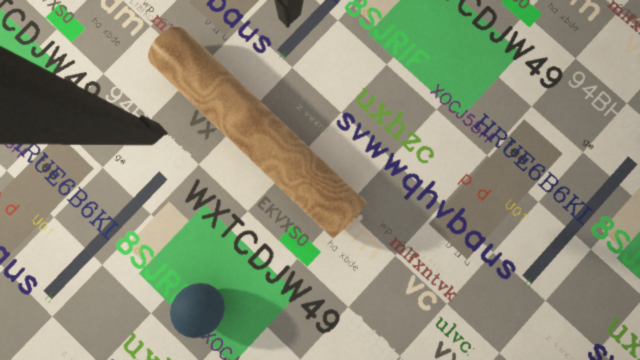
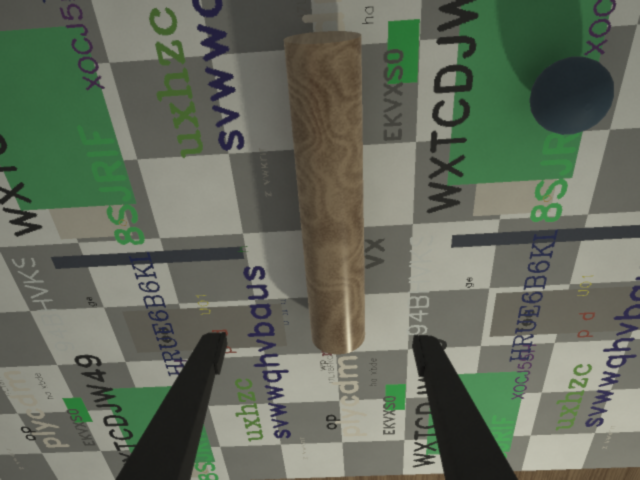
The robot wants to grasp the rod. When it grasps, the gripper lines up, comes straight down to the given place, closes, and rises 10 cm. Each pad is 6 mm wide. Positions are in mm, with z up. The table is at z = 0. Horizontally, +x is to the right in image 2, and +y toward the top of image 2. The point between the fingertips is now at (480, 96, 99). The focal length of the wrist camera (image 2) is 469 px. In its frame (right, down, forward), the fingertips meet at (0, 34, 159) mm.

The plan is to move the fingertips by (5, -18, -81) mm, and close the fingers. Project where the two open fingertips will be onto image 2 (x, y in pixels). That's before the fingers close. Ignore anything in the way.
(268, 252) and (393, 253)

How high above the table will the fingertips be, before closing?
19 mm

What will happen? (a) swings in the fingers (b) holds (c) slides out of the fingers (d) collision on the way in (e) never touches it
b
